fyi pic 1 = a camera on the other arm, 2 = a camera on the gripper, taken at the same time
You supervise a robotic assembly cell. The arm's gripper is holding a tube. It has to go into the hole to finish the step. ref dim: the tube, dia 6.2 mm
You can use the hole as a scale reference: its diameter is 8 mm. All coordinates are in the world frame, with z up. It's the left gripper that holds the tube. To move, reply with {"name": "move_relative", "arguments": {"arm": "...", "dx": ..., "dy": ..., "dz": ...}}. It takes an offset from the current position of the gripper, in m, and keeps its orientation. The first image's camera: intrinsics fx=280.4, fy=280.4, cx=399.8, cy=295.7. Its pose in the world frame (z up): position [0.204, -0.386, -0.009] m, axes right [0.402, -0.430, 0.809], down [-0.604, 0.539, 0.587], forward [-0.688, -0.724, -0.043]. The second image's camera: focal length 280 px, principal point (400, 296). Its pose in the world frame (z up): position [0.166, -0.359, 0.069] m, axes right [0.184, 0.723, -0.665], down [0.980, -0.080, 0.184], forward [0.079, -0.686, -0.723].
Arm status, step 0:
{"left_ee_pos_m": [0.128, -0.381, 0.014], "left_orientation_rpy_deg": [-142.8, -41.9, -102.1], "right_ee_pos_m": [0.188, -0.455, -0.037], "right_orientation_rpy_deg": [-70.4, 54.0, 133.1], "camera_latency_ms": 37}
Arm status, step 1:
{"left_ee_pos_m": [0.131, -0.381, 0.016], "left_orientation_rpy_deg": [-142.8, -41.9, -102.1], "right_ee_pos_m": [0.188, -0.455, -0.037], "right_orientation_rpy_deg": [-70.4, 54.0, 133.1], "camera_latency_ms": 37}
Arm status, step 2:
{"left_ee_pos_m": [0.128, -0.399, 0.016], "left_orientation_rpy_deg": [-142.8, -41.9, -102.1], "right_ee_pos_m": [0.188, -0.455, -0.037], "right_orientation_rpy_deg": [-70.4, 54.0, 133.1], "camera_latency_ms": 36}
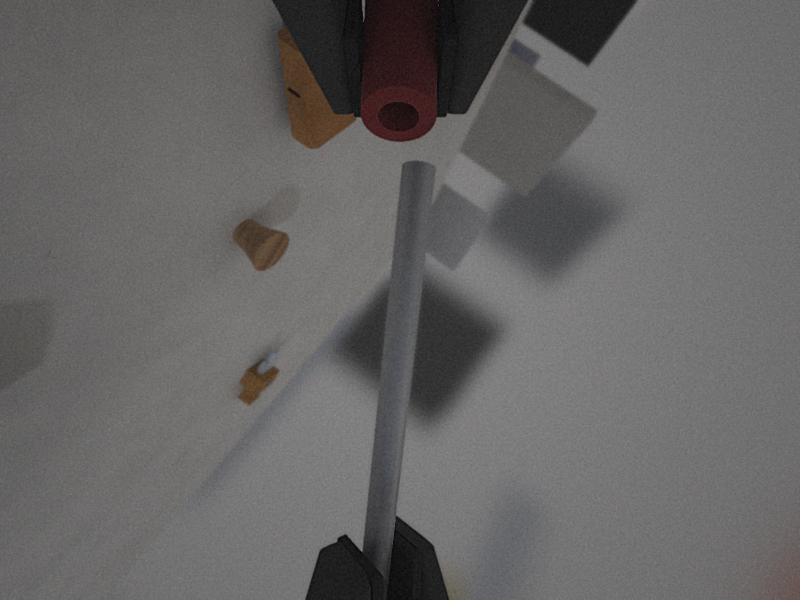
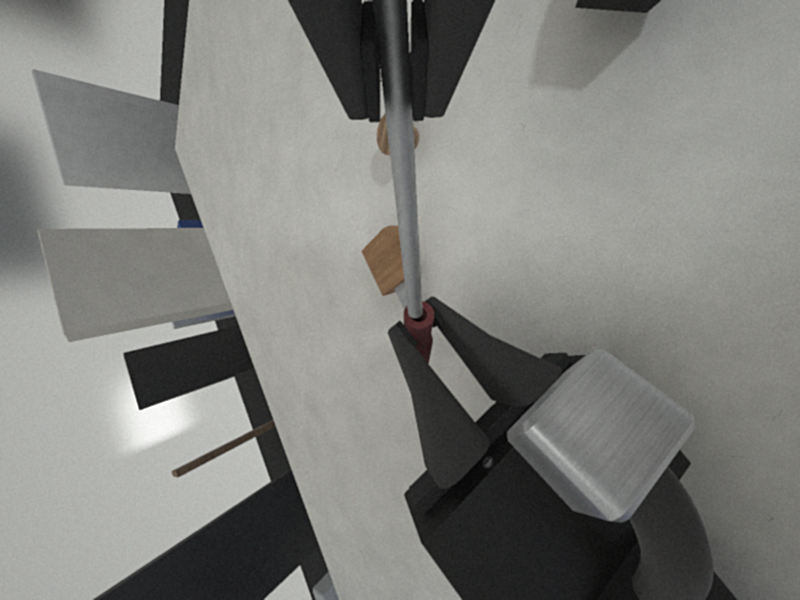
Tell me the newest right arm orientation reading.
[-70.4, 54.0, 133.1]

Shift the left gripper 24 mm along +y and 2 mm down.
{"name": "move_relative", "arguments": {"arm": "left", "dx": 0.000, "dy": 0.024, "dz": -0.002}}

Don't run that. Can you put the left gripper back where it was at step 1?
{"name": "move_relative", "arguments": {"arm": "left", "dx": 0.003, "dy": 0.018, "dz": 0.000}}

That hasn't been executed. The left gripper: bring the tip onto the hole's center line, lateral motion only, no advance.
{"name": "move_relative", "arguments": {"arm": "left", "dx": -0.003, "dy": 0.000, "dz": -0.003}}
